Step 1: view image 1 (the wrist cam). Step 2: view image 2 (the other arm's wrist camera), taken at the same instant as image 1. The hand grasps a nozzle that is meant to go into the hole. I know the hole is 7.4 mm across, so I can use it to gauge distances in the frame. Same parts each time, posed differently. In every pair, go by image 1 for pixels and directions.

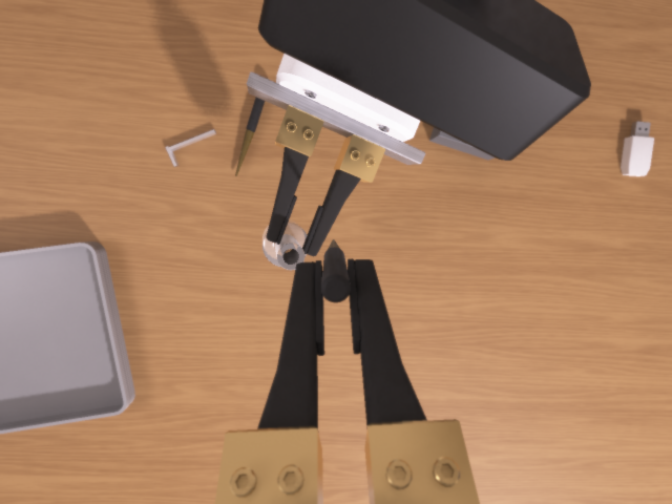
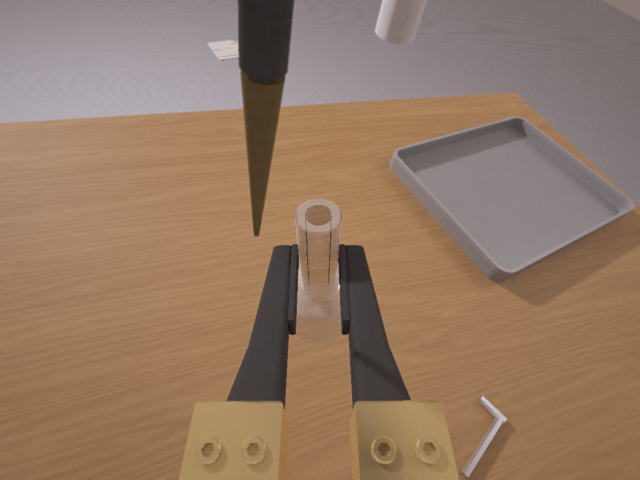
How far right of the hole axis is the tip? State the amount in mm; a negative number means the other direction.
18

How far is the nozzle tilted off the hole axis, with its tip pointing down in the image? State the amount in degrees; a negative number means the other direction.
-1.2

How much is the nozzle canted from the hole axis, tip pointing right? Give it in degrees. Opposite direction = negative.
10.5

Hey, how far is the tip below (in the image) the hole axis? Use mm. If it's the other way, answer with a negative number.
-8

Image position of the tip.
(333, 240)

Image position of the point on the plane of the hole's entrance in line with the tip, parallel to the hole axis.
(329, 238)

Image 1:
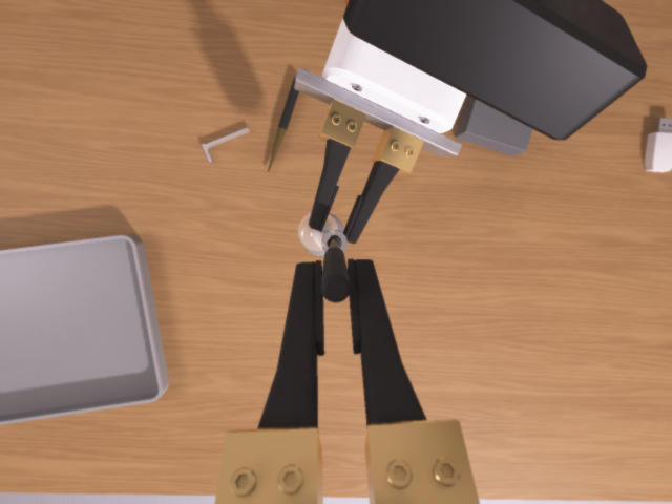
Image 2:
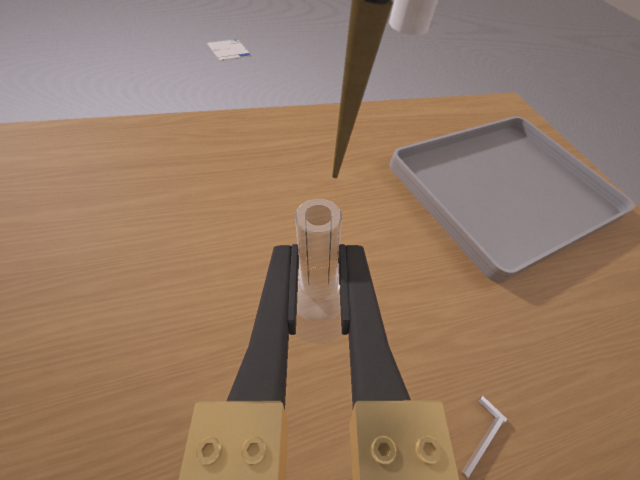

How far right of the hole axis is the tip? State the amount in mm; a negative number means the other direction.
-3

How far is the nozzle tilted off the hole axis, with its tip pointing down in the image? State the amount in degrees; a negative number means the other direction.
-2.0

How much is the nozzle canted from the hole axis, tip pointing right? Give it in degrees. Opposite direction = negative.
9.2

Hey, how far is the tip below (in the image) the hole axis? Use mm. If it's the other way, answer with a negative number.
-3

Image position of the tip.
(333, 240)

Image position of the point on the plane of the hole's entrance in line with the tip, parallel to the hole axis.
(328, 237)
